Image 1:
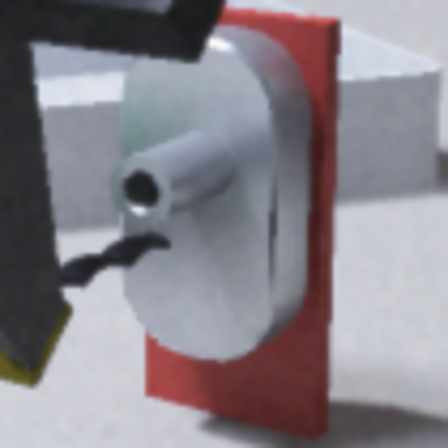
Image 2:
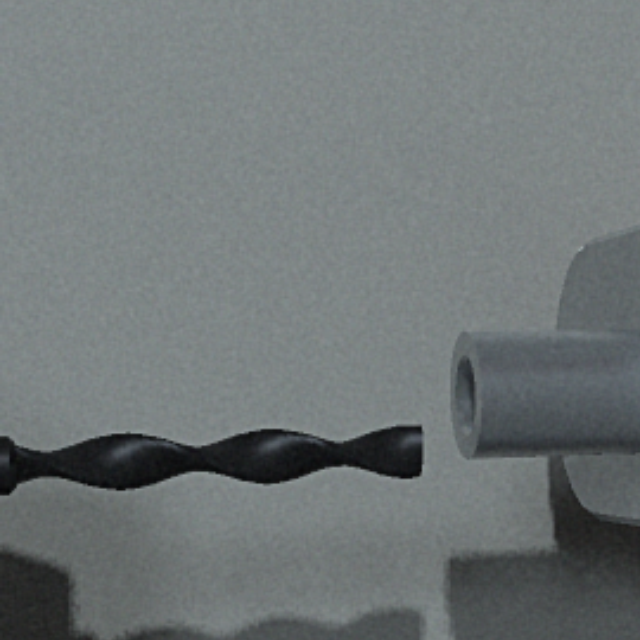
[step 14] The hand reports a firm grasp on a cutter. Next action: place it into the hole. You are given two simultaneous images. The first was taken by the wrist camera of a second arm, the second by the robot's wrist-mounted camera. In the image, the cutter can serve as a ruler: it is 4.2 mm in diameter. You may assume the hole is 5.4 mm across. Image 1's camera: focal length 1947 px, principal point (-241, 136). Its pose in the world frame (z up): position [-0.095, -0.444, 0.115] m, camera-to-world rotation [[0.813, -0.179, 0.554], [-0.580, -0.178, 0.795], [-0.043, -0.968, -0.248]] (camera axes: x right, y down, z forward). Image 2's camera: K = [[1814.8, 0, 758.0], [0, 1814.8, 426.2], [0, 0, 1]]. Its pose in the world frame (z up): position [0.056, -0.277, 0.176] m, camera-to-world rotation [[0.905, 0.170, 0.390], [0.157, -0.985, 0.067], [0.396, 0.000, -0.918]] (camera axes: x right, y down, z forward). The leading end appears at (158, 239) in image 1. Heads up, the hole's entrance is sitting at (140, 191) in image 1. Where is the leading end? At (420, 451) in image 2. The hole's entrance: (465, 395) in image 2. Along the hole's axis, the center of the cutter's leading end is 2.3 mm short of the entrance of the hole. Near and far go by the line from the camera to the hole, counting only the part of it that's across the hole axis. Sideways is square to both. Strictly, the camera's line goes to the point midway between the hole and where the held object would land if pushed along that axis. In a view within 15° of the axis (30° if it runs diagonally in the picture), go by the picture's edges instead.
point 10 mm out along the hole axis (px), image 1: (98, 208)
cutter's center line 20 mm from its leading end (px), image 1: (71, 276)
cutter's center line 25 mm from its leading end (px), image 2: (78, 463)
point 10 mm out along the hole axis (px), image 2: (331, 398)
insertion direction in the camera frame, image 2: [0.92, -0.03, 0.40]
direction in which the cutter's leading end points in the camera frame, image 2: [0.91, -0.03, 0.42]
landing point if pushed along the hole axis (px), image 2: (449, 450)
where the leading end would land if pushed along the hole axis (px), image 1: (167, 235)
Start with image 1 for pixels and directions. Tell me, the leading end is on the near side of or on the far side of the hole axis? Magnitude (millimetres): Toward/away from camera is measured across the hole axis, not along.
near side, 1.0 mm
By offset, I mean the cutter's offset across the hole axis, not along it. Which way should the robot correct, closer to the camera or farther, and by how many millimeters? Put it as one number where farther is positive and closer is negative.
+1.0 mm
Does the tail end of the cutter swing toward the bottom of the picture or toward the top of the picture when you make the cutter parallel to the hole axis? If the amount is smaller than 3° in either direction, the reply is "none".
none
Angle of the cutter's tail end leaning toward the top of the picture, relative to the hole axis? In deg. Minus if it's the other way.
+1
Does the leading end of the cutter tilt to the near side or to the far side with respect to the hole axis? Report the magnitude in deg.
far side, 1°
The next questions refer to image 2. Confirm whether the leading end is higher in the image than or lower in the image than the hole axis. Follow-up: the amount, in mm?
lower, 4.2 mm
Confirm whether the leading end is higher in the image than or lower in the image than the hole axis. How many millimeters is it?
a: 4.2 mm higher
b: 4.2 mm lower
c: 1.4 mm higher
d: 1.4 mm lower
b
